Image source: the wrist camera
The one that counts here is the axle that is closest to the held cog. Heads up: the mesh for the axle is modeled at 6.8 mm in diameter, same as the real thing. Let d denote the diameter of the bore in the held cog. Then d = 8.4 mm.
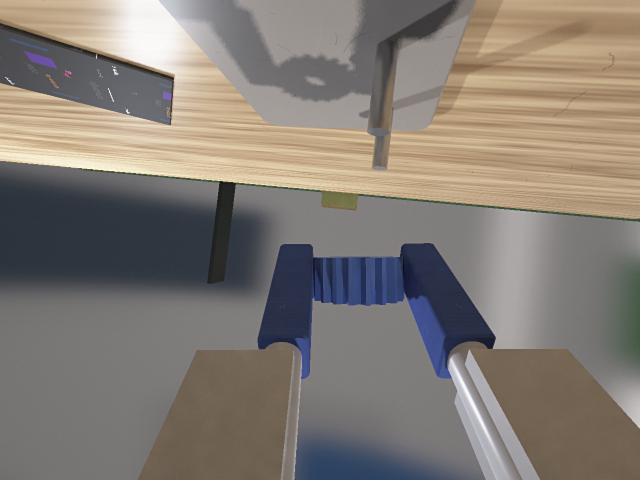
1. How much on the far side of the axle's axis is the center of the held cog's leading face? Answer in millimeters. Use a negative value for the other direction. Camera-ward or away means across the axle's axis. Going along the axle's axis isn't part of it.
2.6

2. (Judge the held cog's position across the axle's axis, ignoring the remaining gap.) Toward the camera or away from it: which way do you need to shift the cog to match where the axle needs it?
Toward

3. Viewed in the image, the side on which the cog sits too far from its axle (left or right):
Left

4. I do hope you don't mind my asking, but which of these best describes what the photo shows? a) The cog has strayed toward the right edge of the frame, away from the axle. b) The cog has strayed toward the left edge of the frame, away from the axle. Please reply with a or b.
b

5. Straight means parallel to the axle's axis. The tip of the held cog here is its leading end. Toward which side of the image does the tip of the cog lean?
Left

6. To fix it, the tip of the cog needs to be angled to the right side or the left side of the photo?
It needs to be angled to the right side.

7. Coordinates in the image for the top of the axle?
(378, 132)

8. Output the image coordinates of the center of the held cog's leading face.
(357, 257)

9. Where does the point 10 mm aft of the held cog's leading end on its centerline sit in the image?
(357, 289)

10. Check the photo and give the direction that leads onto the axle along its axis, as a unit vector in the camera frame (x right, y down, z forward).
[0.11, -0.99, 0.03]

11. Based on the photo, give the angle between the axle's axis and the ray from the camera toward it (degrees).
69

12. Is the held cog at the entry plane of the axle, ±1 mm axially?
no

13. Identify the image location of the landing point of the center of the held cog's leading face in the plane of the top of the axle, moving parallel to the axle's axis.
(370, 134)
